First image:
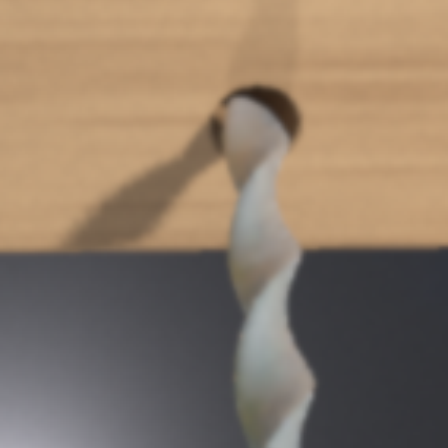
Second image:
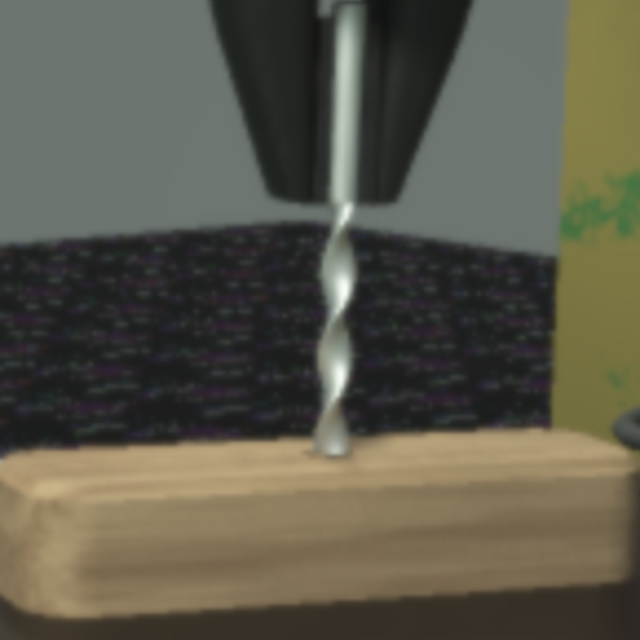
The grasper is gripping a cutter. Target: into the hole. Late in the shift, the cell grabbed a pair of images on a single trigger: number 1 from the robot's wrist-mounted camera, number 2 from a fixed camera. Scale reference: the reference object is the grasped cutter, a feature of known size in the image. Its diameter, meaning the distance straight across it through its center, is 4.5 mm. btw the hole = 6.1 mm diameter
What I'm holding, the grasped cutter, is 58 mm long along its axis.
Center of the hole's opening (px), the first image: (255, 125)
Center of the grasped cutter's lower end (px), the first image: (254, 117)
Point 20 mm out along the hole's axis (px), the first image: (282, 313)
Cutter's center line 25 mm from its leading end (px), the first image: (274, 382)
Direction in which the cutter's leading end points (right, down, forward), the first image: [0.01, -0.51, 0.86]
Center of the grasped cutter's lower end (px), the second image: (330, 452)
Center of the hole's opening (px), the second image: (327, 453)
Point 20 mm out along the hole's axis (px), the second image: (332, 300)
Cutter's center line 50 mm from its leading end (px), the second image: (346, 65)
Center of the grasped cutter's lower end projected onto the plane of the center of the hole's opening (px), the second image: (330, 454)
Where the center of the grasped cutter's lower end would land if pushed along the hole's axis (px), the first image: (254, 115)

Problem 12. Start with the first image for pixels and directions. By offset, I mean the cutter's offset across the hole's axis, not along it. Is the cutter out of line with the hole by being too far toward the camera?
Yes

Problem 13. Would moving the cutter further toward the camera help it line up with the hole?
No

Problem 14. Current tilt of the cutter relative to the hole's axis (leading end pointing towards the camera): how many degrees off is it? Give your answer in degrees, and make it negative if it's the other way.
3

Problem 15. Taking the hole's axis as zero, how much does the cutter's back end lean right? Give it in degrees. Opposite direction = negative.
-2
